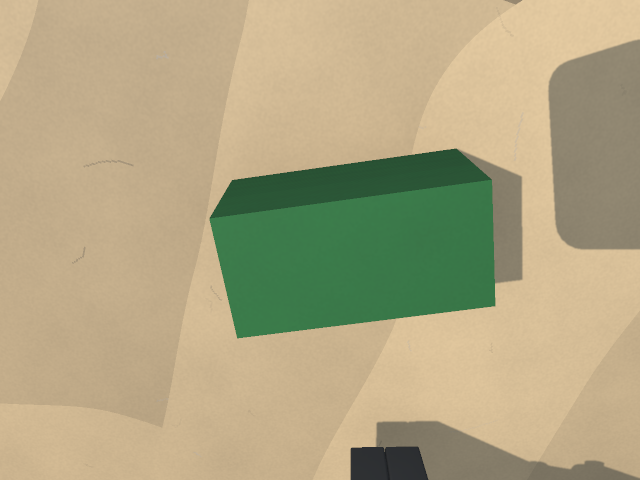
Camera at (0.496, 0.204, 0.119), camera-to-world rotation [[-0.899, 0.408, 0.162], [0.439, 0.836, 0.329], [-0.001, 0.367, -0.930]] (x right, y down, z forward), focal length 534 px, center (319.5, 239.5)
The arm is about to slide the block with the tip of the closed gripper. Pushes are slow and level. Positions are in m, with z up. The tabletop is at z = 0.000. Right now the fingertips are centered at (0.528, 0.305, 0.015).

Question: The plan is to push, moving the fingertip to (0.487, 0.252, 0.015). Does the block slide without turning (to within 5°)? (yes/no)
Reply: no
